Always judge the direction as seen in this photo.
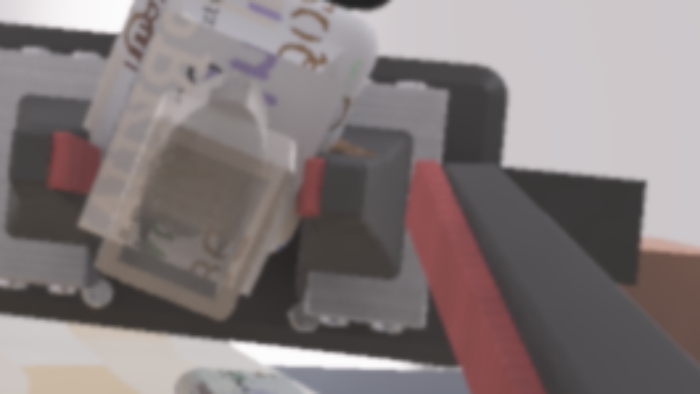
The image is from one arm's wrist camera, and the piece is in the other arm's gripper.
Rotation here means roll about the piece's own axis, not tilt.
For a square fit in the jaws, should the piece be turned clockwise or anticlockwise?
anticlockwise
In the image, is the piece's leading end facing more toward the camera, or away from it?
toward
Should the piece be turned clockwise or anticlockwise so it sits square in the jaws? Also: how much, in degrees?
anticlockwise, 18 degrees
